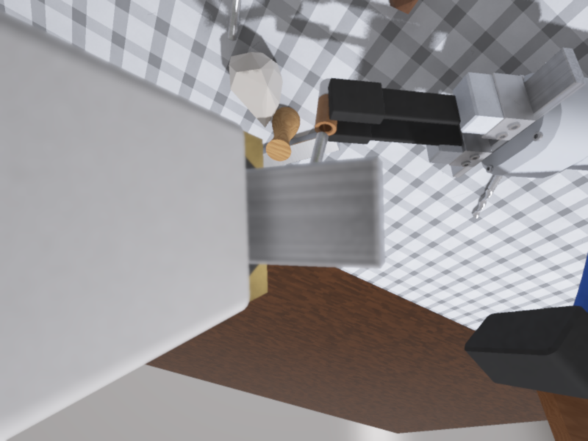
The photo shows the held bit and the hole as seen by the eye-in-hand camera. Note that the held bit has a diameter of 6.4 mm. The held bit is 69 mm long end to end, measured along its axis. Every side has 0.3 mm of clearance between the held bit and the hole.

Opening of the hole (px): [325, 129]
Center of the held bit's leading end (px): [323, 134]
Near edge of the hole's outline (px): [325, 124]
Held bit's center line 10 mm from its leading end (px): [318, 150]
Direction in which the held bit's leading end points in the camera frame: [0.24, -0.93, 0.29]
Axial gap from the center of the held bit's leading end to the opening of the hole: 2 mm
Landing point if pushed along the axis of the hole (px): [323, 130]
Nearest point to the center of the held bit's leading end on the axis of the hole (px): [324, 132]
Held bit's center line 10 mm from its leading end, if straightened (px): [321, 150]
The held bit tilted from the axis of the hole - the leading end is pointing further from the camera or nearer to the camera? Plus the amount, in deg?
Nearer, 3°
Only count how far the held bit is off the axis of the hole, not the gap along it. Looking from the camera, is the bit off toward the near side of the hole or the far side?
Far side
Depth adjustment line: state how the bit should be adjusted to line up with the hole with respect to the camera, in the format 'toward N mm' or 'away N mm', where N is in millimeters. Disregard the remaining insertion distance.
toward 2 mm
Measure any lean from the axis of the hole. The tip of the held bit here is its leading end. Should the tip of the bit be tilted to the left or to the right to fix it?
The tip should be tilted to the left.
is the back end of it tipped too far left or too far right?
left
